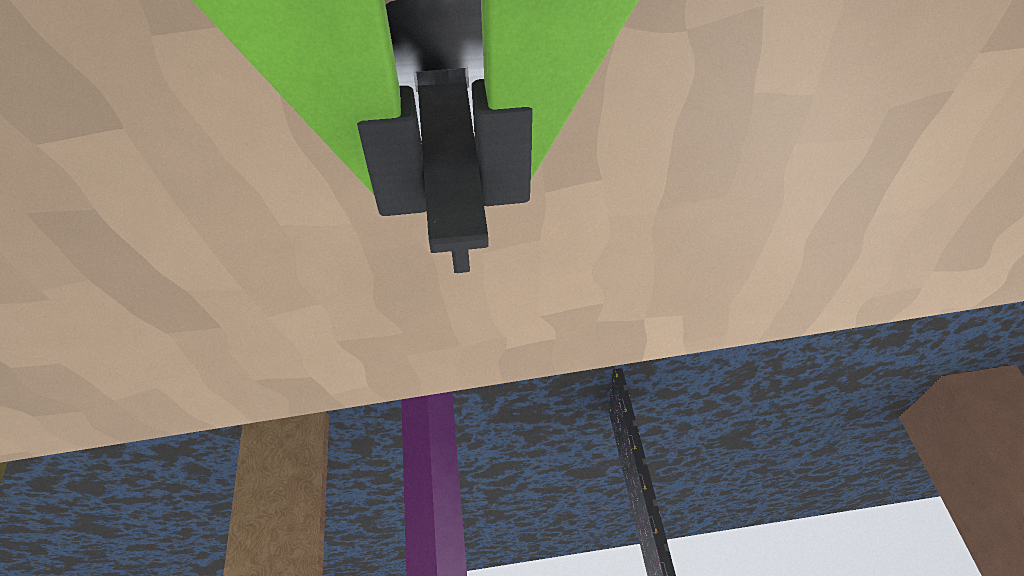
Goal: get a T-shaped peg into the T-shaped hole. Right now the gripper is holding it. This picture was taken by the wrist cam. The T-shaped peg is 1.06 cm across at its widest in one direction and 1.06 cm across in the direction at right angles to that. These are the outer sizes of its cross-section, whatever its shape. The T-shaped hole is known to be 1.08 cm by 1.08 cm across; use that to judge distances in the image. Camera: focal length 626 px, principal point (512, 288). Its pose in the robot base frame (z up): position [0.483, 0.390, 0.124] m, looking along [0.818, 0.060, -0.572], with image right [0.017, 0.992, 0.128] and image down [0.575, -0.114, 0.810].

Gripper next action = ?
It's lined up and straight, so guide it straight in.

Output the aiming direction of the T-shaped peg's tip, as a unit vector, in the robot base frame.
[-0.01, 0.00, -1.00]

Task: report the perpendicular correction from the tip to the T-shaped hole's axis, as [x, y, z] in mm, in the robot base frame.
[0.0, 0.0, 0.0]

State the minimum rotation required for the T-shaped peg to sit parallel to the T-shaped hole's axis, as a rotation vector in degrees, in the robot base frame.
[0, 0, 0]

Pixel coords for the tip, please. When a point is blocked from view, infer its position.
(444, 101)

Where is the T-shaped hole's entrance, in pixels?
(443, 92)

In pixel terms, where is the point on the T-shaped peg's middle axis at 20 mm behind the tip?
(450, 164)

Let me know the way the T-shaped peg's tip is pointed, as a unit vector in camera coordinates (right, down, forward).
[-0.13, -0.81, 0.57]

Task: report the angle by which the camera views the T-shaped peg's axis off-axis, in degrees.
38°

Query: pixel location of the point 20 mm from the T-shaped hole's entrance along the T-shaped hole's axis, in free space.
(449, 153)

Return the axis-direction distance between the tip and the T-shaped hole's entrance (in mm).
3.1 mm

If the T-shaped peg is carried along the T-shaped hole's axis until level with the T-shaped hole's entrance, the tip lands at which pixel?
(443, 92)

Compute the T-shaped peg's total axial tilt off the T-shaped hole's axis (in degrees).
0°
